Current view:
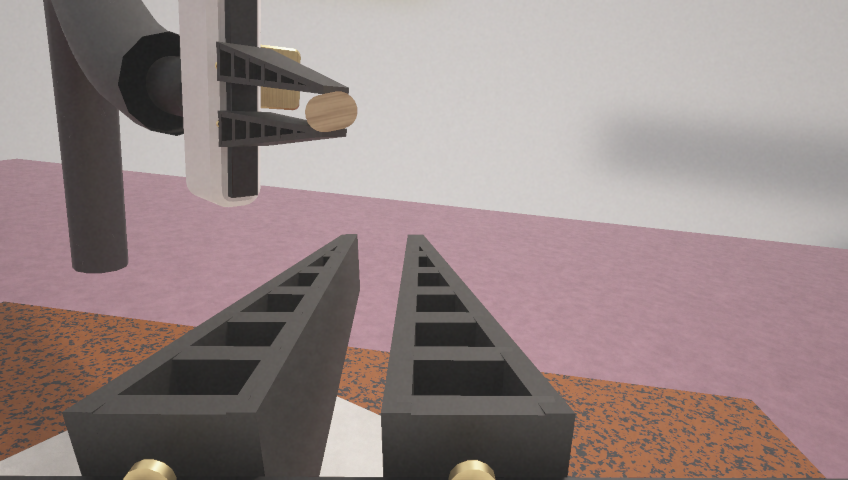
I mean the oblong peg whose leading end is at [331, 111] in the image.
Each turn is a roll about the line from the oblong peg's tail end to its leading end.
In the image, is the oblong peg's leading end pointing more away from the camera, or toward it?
Toward
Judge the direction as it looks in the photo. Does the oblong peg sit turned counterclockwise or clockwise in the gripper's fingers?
Counterclockwise
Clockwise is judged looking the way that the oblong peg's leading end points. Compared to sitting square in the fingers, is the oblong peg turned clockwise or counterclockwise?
Clockwise
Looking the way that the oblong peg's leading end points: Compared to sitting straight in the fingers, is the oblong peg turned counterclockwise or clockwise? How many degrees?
Clockwise, 16°
